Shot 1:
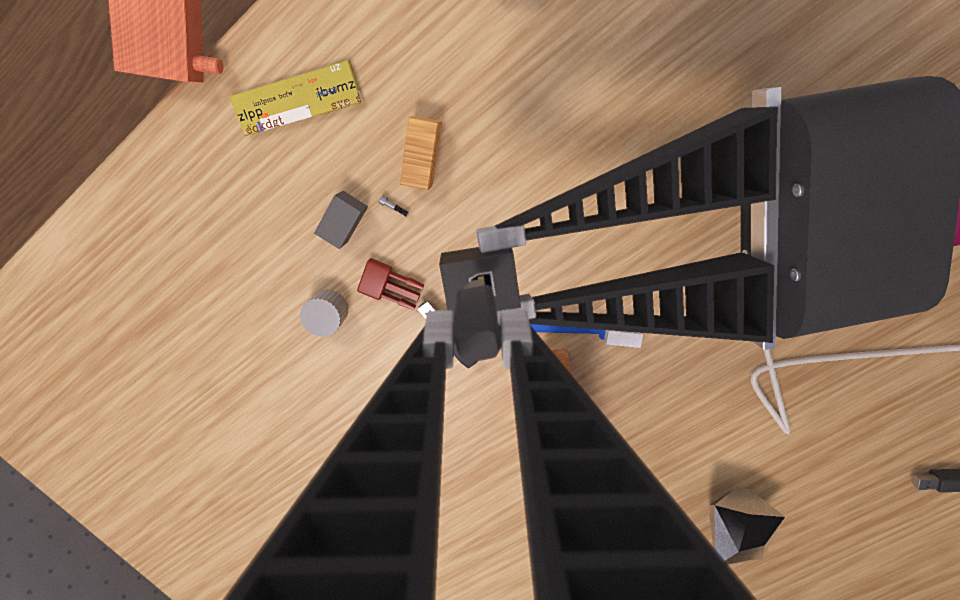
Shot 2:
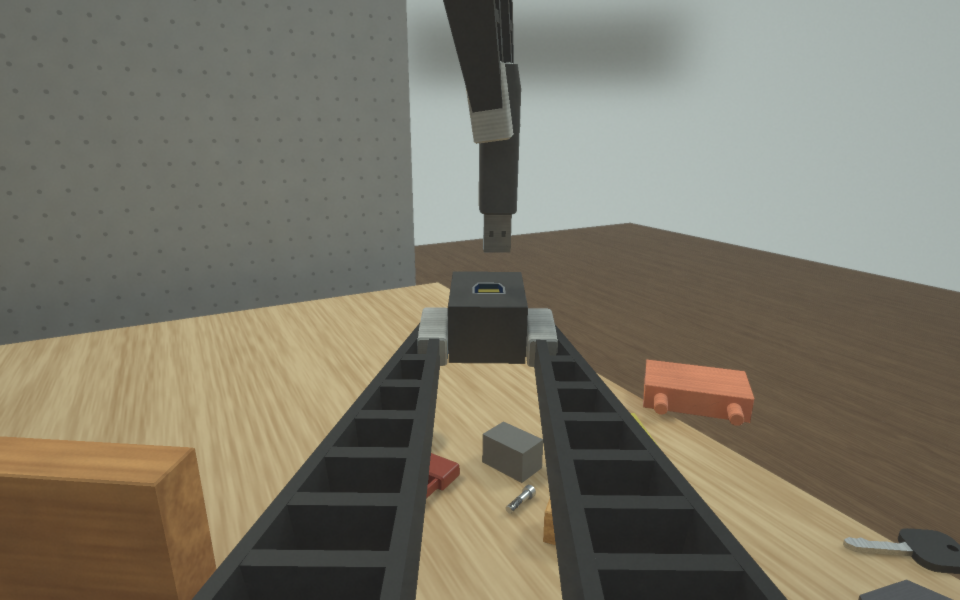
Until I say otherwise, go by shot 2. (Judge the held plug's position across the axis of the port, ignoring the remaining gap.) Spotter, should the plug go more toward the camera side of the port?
Yes

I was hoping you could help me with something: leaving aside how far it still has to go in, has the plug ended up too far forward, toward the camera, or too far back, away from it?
back

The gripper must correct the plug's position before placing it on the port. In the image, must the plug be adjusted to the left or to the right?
To the left

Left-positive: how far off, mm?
-2 mm

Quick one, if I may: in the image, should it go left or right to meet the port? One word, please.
left
